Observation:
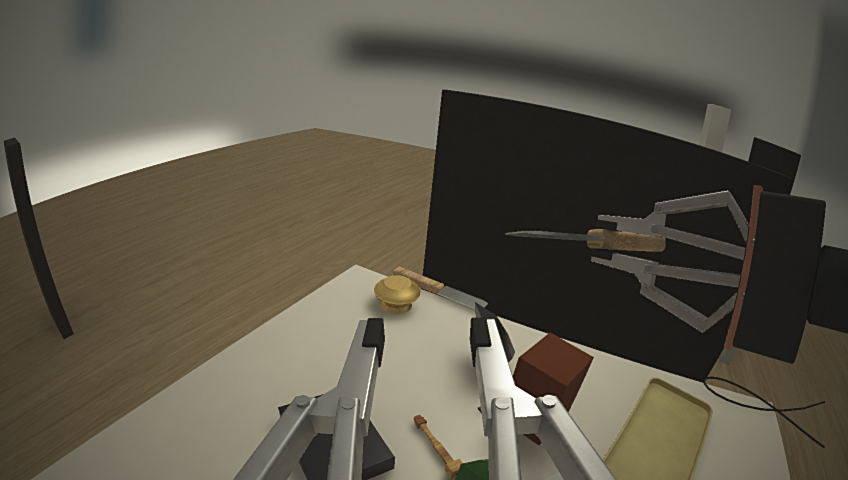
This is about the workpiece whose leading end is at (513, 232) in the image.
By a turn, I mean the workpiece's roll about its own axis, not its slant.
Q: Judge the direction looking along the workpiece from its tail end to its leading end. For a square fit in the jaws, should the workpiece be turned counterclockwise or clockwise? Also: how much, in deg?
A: counterclockwise, 10.6°
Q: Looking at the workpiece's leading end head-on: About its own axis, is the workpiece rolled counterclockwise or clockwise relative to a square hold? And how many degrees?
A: counterclockwise, 10.6°
